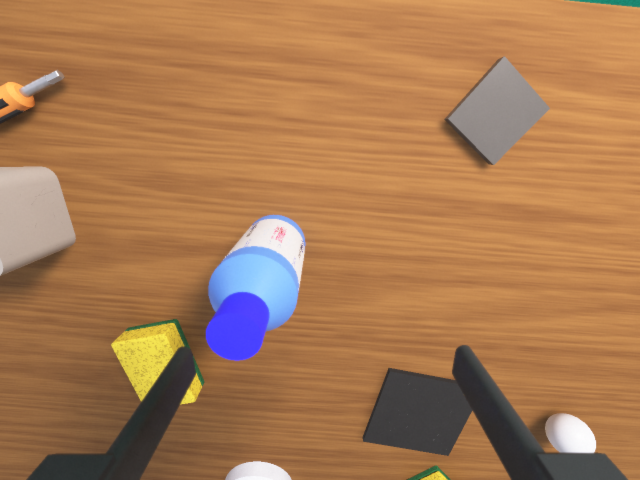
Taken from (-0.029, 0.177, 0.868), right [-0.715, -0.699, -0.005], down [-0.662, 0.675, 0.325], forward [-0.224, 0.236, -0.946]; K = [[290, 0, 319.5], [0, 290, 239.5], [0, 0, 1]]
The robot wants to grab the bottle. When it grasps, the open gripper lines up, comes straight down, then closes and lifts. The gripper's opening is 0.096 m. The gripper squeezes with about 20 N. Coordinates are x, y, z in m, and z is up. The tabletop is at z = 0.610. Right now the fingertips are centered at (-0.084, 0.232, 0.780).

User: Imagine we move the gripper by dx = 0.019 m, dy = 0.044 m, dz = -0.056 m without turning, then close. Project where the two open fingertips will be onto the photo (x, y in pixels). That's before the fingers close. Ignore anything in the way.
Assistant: (163, 317) and (329, 316)

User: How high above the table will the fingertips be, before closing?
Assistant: 0.114 m

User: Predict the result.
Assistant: It's held firmly, and lifts cleanly.

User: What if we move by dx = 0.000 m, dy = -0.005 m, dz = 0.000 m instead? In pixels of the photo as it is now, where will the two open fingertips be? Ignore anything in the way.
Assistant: (203, 352) and (464, 351)

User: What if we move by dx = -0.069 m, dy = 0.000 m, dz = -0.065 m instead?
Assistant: (324, 349) and (475, 348)

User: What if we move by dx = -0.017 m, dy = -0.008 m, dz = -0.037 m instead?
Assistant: (264, 317) and (455, 316)

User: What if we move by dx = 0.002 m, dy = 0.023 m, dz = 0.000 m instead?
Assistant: (154, 391) and (400, 390)

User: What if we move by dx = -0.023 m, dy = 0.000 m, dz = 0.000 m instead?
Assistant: (241, 394) and (487, 394)

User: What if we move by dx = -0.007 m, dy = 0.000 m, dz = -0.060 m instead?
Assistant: (248, 293) and (415, 292)

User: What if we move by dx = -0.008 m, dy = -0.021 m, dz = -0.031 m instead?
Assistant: (264, 297) and (472, 295)

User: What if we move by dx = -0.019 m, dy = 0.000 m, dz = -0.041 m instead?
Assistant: (257, 325) and (441, 323)
